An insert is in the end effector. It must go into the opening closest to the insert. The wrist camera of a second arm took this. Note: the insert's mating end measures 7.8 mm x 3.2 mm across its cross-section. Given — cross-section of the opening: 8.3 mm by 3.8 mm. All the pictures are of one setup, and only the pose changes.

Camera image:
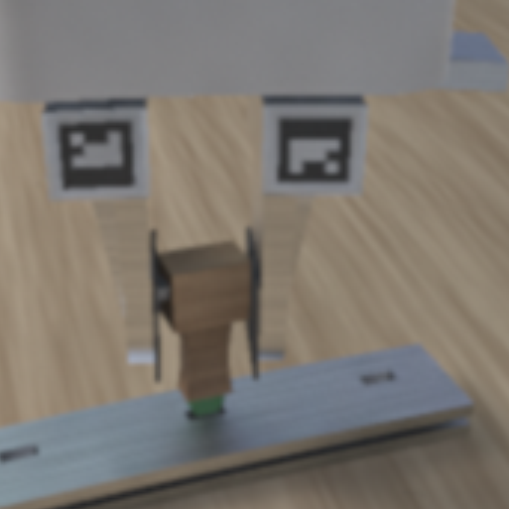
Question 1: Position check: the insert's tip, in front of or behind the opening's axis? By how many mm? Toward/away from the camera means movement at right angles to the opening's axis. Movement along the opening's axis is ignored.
0.2 mm behind

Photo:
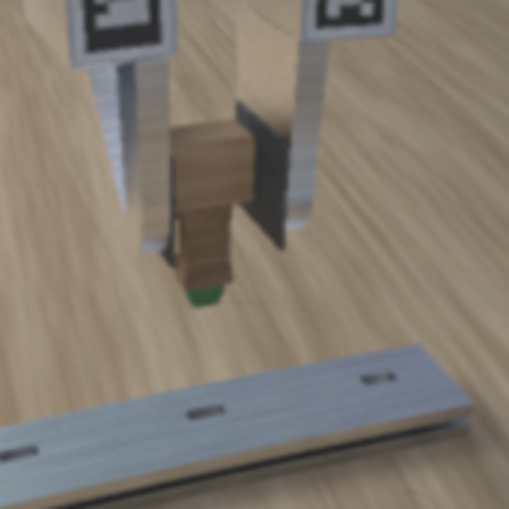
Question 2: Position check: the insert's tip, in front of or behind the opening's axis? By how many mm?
0.0 mm

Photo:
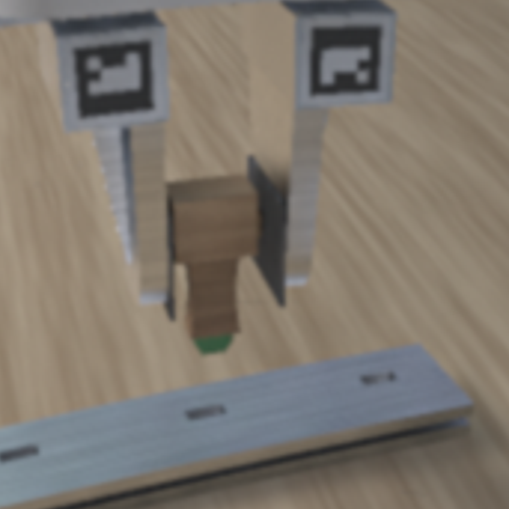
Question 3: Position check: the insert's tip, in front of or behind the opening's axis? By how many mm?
0.6 mm behind

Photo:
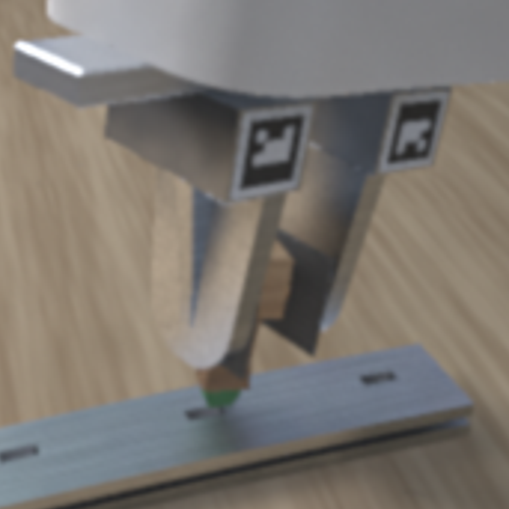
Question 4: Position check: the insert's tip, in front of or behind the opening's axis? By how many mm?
1.0 mm behind

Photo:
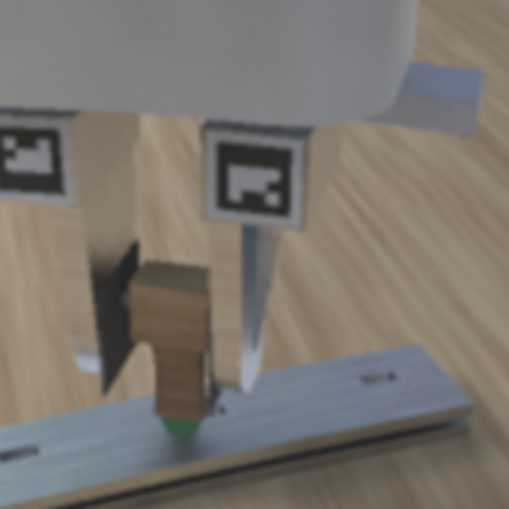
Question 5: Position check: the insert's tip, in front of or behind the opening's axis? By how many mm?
7.1 mm in front

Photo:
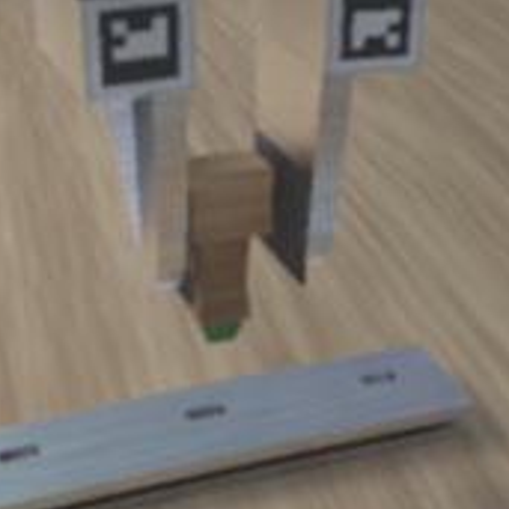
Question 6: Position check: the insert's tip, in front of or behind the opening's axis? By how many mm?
8.3 mm in front

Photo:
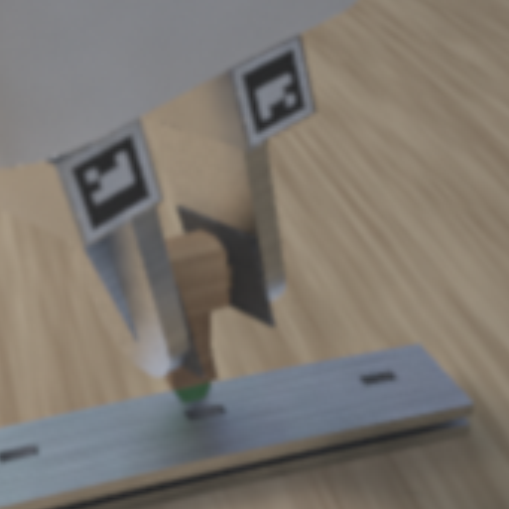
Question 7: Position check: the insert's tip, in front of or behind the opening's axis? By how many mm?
3.8 mm behind
